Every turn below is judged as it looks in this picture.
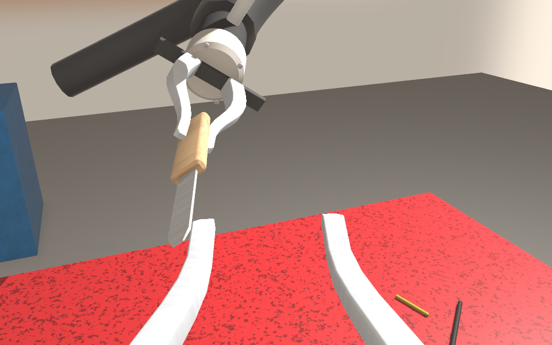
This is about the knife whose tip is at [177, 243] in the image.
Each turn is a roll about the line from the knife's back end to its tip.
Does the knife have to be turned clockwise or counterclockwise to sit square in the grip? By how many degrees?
Counterclockwise, 24°
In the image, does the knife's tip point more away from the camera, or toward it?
Toward
